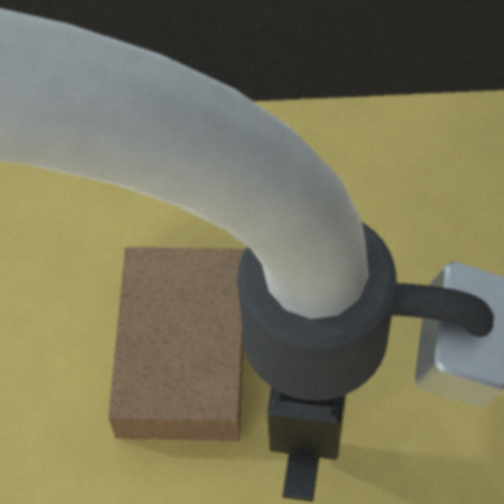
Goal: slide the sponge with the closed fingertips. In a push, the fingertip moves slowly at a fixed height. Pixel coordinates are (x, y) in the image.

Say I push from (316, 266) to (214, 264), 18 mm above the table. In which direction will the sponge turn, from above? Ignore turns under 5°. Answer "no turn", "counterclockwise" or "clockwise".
counterclockwise
